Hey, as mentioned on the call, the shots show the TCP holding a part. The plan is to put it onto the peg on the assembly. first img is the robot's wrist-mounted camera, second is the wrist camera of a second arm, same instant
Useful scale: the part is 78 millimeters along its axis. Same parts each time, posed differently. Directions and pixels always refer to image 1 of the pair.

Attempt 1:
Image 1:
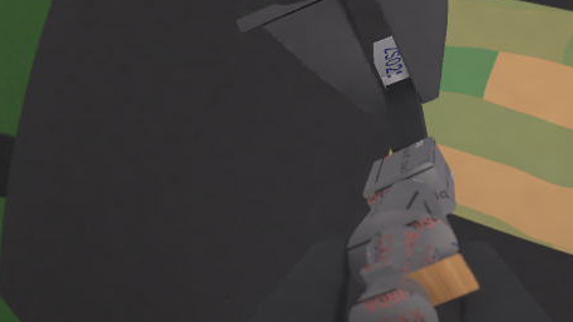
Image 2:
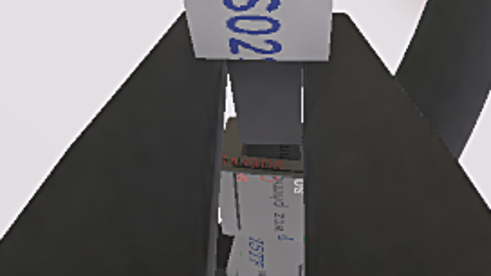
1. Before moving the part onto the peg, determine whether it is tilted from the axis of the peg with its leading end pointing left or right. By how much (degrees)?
right, 6°
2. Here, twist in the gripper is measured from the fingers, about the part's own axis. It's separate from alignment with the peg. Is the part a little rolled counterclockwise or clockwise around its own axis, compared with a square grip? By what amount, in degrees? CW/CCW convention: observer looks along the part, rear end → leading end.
counterclockwise, 27°
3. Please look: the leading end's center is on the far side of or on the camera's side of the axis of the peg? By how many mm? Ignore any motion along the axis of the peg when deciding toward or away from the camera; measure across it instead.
far side, 0.1 mm
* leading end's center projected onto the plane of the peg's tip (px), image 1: (411, 152)

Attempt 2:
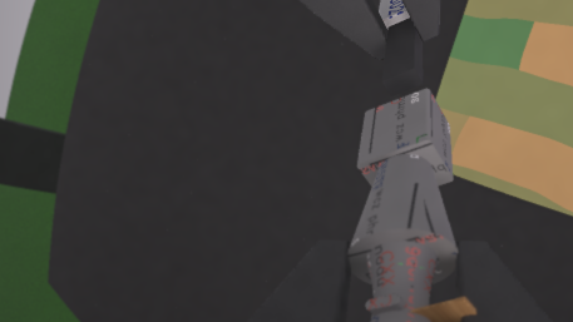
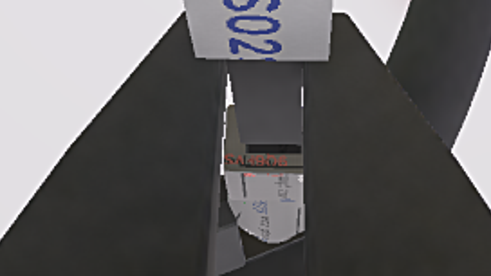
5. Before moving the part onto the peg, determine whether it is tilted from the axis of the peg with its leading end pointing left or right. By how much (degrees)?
right, 1°
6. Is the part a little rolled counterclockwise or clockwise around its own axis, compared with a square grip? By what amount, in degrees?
counterclockwise, 25°
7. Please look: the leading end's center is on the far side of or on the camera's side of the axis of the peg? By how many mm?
far side, 3.7 mm
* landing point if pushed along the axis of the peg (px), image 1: (408, 92)

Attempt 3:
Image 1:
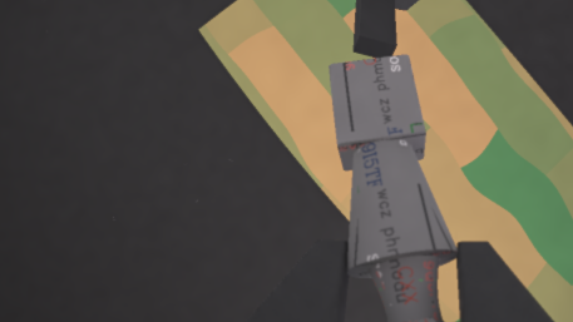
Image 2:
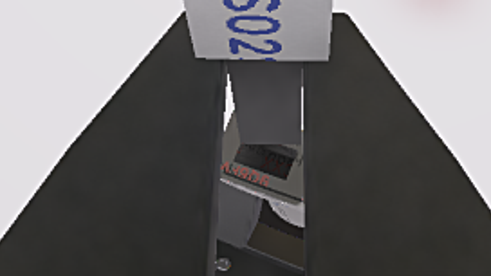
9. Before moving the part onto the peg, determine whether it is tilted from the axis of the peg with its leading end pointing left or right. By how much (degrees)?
left, 7°
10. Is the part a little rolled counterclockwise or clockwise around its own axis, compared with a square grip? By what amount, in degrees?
clockwise, 2°
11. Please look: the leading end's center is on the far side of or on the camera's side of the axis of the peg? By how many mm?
camera's side, 1.3 mm
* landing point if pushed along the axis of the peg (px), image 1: (370, 45)

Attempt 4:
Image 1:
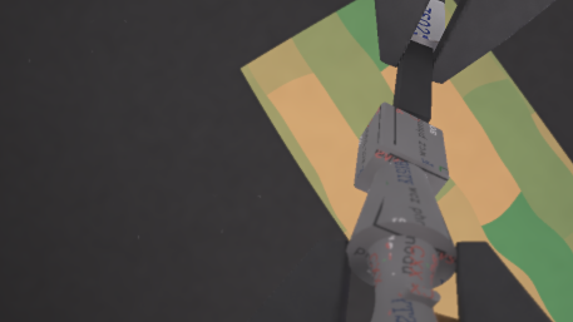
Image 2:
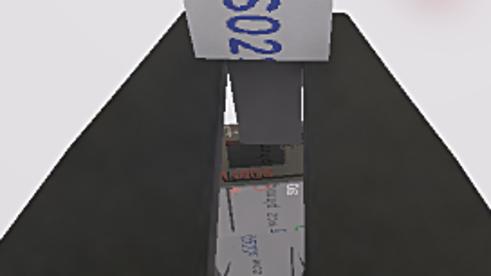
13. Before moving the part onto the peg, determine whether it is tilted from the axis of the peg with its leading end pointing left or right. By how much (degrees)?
left, 3°
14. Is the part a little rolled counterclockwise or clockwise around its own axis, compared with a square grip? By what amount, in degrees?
clockwise, 31°
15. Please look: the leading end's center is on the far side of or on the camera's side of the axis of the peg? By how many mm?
camera's side, 2.3 mm
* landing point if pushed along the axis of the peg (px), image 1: (402, 114)
